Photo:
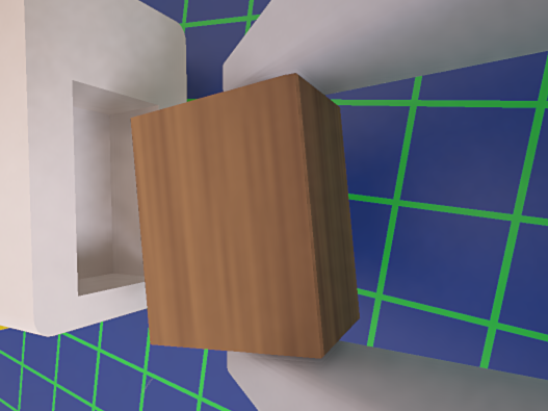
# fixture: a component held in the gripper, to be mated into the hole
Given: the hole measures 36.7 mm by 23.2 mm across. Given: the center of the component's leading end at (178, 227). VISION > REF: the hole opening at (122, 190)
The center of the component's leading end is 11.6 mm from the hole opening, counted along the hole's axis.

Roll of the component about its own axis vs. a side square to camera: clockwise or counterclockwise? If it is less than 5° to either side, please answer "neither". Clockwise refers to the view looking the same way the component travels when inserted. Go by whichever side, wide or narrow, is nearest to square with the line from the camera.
neither
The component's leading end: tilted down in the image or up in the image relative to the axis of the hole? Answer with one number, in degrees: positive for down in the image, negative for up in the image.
+5
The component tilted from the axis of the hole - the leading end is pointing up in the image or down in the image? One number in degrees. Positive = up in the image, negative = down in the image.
-5
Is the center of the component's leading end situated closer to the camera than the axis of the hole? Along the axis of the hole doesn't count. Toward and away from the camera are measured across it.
no
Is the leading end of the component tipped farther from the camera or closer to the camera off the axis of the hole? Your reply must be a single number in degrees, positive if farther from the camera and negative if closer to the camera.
-3
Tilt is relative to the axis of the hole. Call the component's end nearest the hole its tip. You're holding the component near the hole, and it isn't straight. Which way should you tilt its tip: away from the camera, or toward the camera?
away
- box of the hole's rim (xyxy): [72, 79, 162, 296]
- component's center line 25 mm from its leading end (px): (317, 214)
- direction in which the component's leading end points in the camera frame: [-0.83, 0.08, 0.55]
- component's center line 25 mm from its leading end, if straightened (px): (315, 229)
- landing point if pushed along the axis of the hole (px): (130, 227)
